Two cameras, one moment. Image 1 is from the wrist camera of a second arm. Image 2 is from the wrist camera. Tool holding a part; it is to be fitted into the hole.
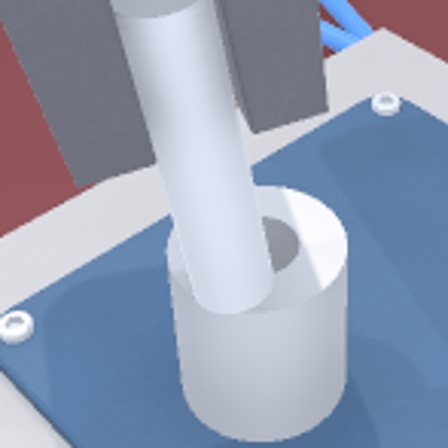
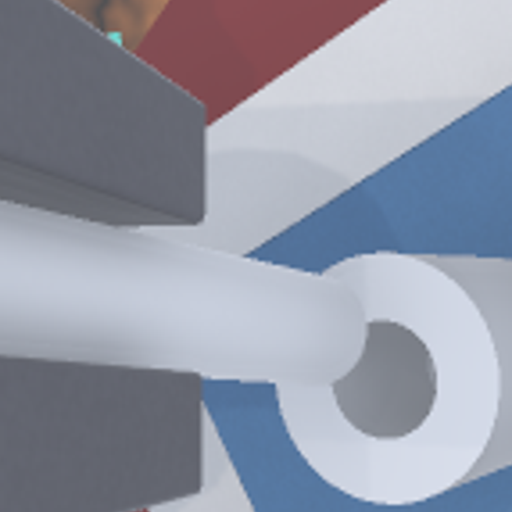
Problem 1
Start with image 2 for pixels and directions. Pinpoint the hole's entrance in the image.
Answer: [383, 380]
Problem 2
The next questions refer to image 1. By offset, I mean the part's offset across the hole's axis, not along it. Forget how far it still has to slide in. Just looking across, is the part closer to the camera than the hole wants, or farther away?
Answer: closer
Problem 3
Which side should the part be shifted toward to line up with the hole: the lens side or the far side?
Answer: the far side
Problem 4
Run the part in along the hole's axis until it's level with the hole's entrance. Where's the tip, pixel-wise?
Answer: [233, 286]
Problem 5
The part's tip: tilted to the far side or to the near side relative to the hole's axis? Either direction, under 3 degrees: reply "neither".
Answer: neither
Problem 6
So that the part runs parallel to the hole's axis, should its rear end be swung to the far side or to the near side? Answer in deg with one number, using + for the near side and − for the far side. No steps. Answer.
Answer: -1
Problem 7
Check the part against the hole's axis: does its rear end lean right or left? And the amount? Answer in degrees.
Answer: Left, 7 degrees
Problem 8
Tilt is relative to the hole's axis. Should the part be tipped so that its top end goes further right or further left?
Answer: right
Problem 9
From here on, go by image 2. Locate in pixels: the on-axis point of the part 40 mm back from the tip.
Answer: [9, 285]
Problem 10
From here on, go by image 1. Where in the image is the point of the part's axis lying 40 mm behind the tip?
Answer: [174, 49]
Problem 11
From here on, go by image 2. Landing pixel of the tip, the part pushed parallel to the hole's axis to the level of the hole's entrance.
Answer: [322, 330]
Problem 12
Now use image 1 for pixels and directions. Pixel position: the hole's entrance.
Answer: [257, 245]
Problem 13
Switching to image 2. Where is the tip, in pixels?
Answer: [318, 330]
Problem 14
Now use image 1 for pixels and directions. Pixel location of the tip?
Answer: [233, 282]
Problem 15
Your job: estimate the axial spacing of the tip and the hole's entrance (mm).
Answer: 1 mm
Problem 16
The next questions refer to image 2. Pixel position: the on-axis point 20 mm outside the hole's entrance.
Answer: [269, 399]
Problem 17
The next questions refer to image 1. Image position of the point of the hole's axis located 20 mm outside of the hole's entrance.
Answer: [251, 136]
